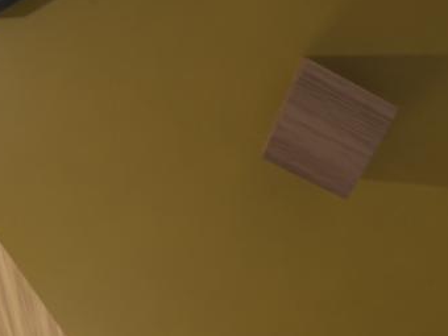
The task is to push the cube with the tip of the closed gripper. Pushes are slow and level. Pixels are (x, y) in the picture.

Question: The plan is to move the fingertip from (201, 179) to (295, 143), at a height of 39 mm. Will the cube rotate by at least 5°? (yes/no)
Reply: no
